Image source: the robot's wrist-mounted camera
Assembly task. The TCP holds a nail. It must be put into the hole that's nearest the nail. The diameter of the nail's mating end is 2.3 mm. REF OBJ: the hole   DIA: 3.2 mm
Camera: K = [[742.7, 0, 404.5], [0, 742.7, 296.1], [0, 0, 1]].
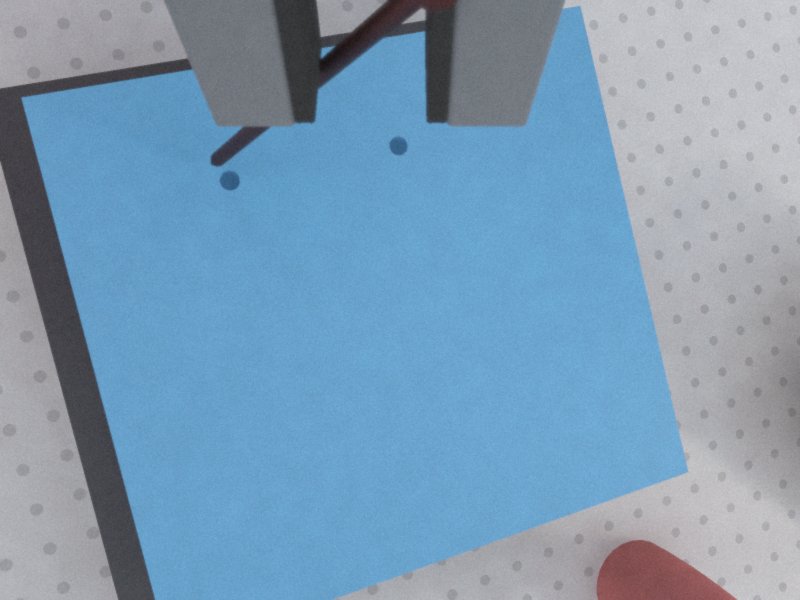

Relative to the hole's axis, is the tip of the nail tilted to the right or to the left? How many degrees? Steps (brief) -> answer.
Tip at [211, 164]
50 mm back along its center line: [344, 54]
If it were straight, that would be at [212, 61]
The difference has a component of 133.0 px to the right
At about 10.59 px/mm, that's 133.0 / 10.59 = 12.6 mm
Its top leans asin(12.6 / 50) = 15° that way, so its tip points to the left
Answer: left, 15 degrees
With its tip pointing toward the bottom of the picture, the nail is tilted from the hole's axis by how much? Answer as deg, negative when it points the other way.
3
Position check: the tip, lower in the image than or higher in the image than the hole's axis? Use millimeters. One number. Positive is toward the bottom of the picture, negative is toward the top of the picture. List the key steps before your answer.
Tip at [211, 164], hole at [229, 180]
Gap along the axis ≈ 1.6 mm
Pushed straight in, it lands at [211, 166]
Its miss has a component of 13.5 px toward the top of the picture
Scale that way ≈ 6.22 px/mm
Offset = 13.5 / 6.22 = 2.2 mm
Answer: -2.2
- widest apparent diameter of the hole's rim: 21 px
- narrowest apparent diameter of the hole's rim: 20 px
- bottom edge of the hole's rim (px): [229, 190]
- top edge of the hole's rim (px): [229, 170]
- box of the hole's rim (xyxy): [219, 170, 239, 190]
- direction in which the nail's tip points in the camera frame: [-0.49, 0.06, 0.87]
